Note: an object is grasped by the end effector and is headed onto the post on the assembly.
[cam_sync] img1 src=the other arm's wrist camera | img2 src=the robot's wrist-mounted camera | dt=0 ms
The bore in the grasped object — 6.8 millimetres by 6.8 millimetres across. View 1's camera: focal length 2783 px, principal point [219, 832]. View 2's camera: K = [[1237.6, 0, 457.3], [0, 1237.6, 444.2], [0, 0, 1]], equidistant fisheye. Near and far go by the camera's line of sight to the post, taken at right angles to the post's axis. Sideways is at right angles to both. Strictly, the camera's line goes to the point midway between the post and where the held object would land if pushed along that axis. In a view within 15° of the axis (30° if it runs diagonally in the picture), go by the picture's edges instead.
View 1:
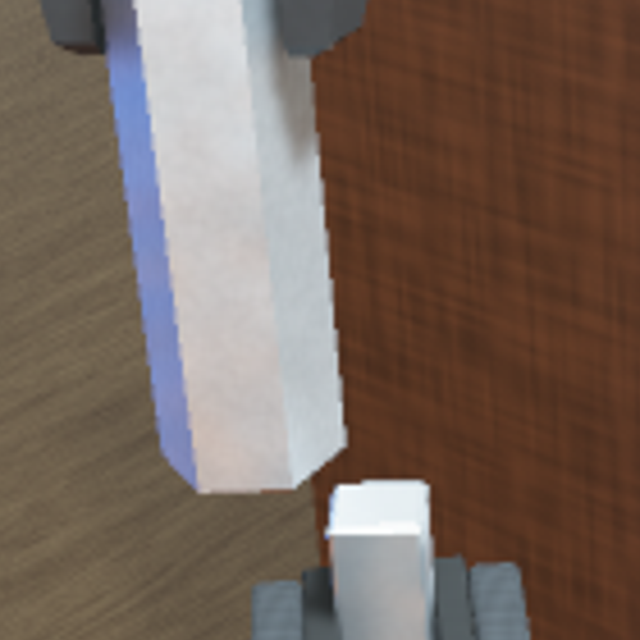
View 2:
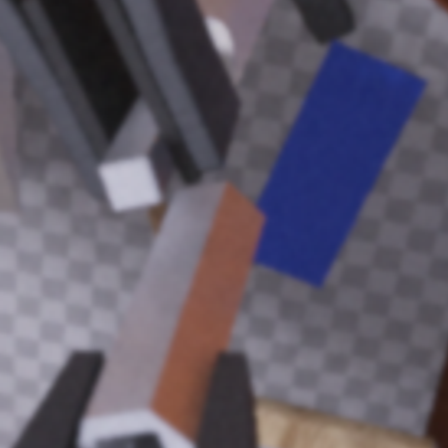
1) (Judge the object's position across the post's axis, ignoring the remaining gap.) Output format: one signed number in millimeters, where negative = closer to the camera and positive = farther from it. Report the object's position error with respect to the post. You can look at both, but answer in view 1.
8.2
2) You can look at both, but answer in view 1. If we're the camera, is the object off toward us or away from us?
away from us
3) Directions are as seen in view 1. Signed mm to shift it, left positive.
-8.0 mm
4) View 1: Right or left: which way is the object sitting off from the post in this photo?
left
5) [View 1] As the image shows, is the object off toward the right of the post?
No
